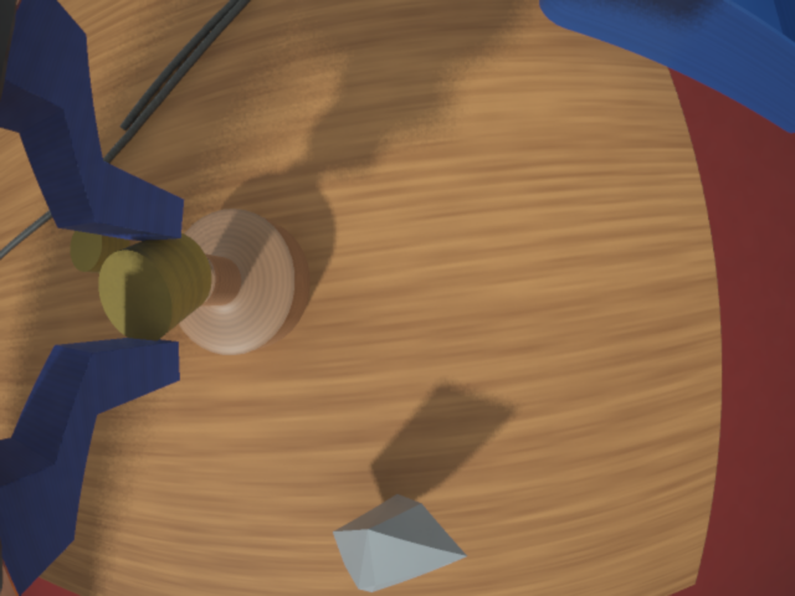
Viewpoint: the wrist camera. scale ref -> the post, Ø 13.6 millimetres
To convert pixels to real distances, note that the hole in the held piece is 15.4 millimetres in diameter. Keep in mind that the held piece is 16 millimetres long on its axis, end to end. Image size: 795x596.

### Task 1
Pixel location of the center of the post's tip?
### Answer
[191, 279]
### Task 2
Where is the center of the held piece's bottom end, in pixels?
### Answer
[176, 272]
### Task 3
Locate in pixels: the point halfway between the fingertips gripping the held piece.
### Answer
[157, 289]
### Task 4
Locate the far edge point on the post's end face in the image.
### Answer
[170, 277]
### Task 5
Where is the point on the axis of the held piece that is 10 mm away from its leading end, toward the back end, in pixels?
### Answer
[151, 287]
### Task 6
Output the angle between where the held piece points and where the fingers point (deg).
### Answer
22
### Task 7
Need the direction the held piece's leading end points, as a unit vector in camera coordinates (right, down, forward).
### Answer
[0.05, -0.32, 0.94]
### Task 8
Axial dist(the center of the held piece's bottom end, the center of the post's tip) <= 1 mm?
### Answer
No
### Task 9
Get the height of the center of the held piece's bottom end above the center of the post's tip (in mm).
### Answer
12.2
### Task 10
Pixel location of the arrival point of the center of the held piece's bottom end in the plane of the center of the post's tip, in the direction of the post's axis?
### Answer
[203, 274]
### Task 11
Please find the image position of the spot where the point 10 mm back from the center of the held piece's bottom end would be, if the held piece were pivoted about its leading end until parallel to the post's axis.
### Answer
[149, 269]
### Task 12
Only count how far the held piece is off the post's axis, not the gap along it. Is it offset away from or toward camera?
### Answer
Toward
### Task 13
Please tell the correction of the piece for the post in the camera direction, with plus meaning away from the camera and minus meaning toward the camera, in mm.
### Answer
+3.5 mm
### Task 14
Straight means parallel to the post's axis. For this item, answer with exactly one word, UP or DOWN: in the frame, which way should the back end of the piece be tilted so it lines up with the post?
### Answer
UP
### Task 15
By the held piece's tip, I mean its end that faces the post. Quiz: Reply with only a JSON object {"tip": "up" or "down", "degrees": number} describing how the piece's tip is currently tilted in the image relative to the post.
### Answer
{"tip": "up", "degrees": 20}
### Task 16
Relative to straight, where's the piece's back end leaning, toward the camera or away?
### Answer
It's leaning toward the camera.
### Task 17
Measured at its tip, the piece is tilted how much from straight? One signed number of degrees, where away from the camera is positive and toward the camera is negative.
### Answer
+2°
